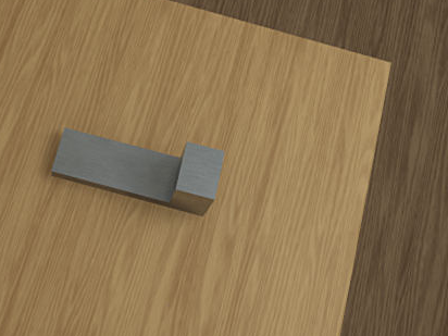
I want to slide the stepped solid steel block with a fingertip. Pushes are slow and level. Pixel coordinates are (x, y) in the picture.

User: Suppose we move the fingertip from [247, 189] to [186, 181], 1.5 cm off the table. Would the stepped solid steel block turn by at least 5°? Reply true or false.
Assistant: false

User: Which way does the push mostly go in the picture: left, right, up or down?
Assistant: left
